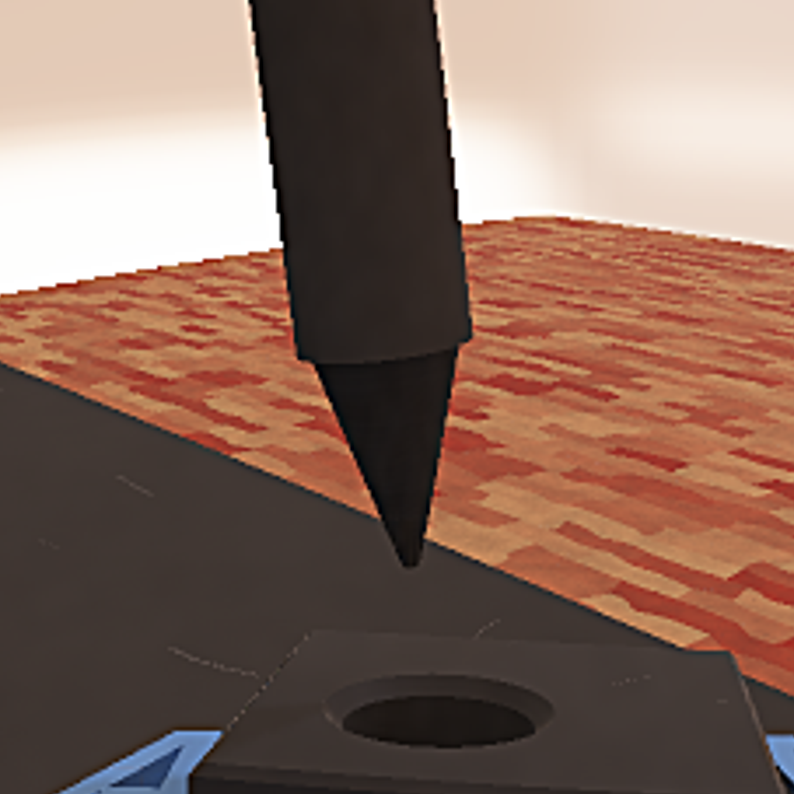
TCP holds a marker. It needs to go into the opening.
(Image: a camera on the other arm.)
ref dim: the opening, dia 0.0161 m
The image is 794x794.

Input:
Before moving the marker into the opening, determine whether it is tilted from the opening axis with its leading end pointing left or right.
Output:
Right
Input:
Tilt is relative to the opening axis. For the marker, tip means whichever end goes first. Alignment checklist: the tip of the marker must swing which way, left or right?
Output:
left
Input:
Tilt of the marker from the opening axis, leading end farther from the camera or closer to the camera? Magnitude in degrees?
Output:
8° farther
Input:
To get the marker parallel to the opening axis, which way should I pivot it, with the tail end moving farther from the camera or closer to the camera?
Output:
Farther
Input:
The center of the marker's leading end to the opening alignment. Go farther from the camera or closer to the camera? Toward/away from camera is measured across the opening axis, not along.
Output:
Closer
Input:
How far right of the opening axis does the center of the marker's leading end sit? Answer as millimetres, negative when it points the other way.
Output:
-3
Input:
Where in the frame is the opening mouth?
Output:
[439, 707]
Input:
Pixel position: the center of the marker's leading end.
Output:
[411, 565]
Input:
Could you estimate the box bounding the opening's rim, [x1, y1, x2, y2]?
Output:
[342, 679, 535, 740]
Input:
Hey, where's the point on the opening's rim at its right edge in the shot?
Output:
[535, 709]
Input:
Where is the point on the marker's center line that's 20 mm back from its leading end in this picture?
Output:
[383, 333]
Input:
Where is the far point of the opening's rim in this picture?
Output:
[438, 679]
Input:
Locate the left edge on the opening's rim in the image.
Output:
[342, 705]
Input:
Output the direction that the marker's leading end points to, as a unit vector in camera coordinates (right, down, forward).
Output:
[0.12, 0.93, 0.34]
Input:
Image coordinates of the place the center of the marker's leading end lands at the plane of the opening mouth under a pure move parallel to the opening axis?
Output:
[408, 686]
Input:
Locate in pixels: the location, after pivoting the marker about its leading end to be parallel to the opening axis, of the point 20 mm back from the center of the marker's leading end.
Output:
[415, 329]
